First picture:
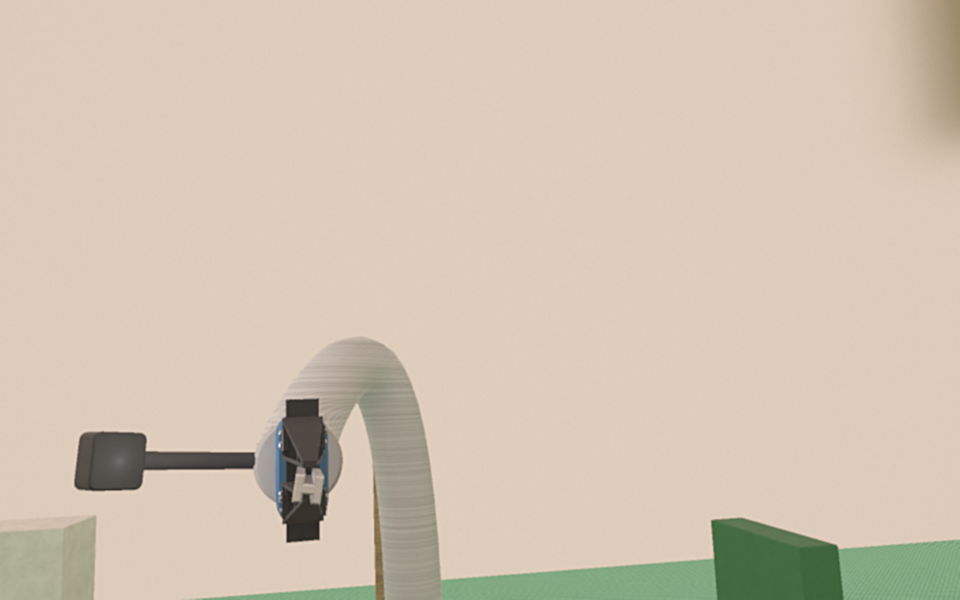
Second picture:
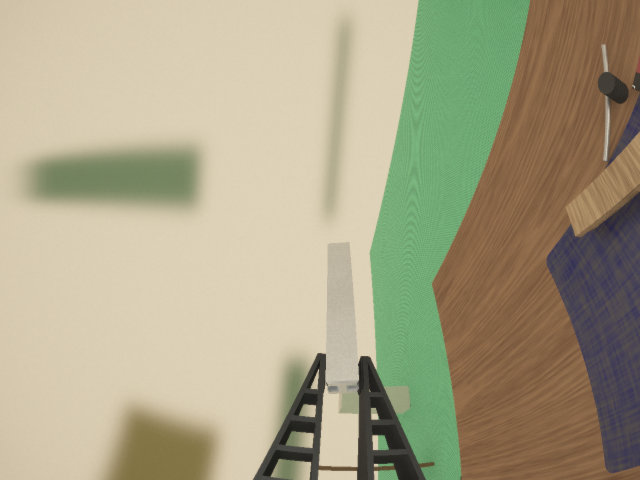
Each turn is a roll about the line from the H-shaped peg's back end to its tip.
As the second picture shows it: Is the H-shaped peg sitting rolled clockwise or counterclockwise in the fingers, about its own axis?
Counterclockwise
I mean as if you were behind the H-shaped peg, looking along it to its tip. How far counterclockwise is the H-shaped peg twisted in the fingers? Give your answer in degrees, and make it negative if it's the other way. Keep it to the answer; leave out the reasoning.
9.5
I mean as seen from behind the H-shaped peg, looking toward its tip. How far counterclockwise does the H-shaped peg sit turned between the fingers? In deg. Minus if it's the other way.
9.5
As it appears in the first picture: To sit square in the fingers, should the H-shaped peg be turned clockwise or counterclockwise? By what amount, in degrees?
Counterclockwise, 9.5°
